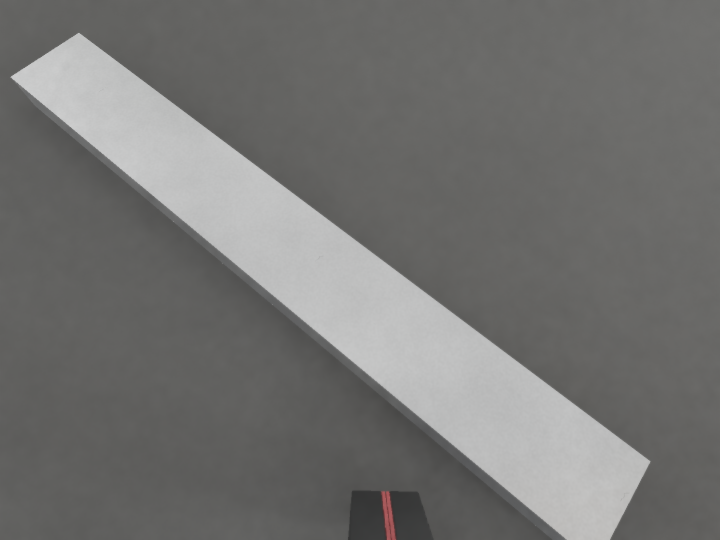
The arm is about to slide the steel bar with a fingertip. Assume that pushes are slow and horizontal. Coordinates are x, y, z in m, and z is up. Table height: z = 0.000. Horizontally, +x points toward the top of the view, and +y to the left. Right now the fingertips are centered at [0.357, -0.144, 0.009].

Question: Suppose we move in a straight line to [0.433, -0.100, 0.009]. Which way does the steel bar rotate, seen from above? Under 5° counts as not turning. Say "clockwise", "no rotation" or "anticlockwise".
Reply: no rotation
